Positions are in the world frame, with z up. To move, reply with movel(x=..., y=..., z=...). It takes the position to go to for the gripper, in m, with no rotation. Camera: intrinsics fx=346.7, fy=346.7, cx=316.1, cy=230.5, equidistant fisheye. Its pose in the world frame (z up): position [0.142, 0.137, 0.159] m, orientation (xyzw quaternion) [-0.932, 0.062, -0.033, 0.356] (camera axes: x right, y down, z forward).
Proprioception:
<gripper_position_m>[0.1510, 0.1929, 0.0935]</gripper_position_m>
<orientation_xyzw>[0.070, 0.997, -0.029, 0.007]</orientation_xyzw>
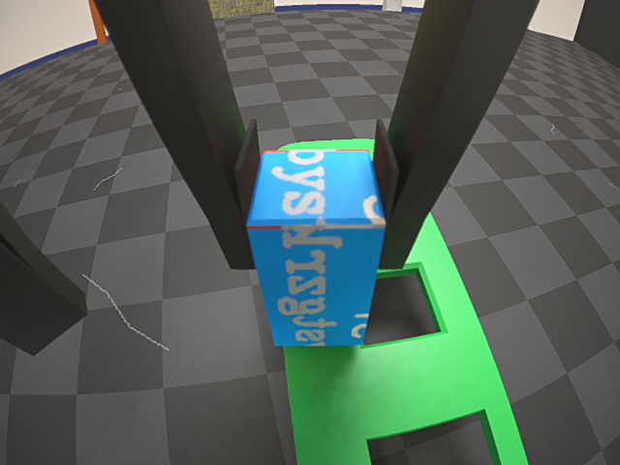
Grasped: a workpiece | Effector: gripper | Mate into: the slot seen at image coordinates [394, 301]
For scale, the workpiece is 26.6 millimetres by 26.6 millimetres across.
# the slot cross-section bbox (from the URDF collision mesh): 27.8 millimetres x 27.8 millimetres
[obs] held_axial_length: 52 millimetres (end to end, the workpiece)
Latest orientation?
[0.070, 0.997, -0.029, 0.007]
